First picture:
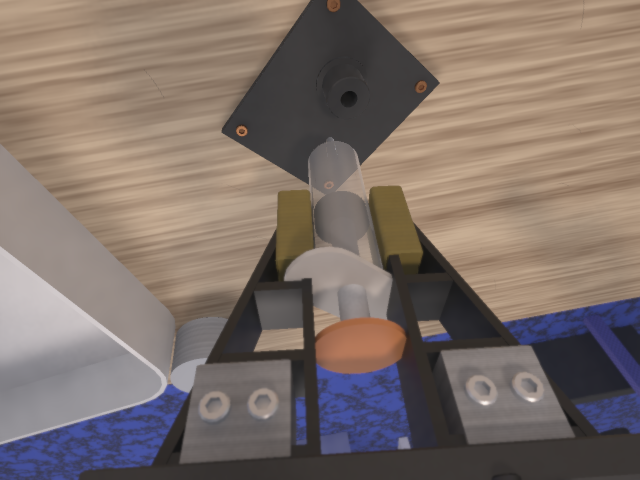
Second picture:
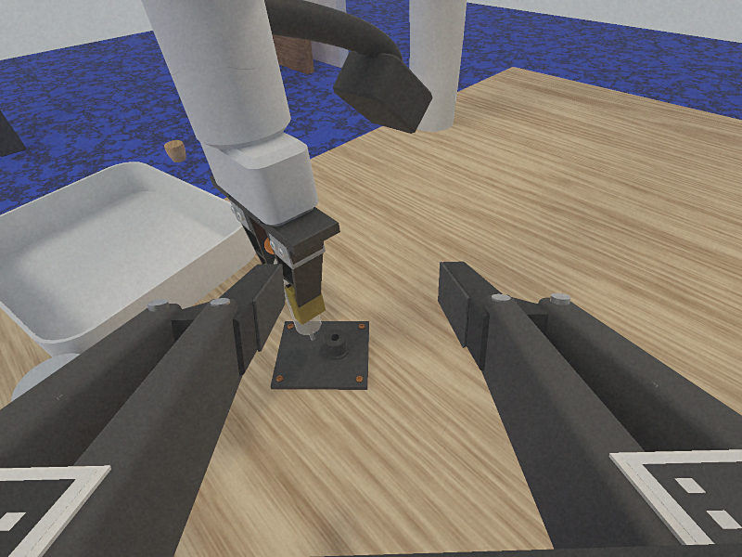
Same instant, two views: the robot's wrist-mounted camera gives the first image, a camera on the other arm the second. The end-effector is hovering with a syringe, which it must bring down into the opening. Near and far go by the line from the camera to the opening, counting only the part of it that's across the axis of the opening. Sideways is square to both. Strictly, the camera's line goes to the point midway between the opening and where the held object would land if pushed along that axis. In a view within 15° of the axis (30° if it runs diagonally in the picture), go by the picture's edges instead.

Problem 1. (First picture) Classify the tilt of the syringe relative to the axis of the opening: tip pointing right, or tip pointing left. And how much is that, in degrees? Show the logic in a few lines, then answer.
Tip at [330, 140]
50 mm back along its center line: [344, 239]
If it were straight, that would be at [360, 235]
The difference has a component of 16.6 px left
At about 3.77 px/mm, that's 16.6 / 3.77 = 4.4 mm
Its rear end leans asin(4.4 / 50) = 5° that way, so its tip points right
=> Right, 5°

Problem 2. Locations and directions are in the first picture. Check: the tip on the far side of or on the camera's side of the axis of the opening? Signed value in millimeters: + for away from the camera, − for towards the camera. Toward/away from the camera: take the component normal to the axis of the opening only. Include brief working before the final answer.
The first picture: tip at [330, 140], opening at [349, 99]
The second picture: tip at [312, 338], opening at [335, 337]
Let g be the gap along the axis, d the offset away from the first picture's camera, and s the offset to the right in the first picture
s ≈ -11.2 mm
In the first picture it looks 9.5 mm out along the axis: 0.45 g + 0.89 d + 0.08 s = 9.5
In the second picture it looks 1.4 mm out along the axis: 0.6 g - 0.61 d - 0.52 s = 1.4
Solving: g = 3.0 mm, d = 10.2 mm
=> 10.2
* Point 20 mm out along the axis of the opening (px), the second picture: [332, 319]
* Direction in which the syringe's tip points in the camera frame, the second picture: [0.09, 0.74, 0.67]
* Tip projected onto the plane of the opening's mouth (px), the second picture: [313, 341]
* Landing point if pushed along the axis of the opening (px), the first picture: [328, 136]

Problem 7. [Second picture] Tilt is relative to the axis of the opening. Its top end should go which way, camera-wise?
Toward the camera.

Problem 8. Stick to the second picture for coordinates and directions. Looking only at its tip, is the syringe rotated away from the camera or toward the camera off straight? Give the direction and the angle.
Toward the camera, 4°
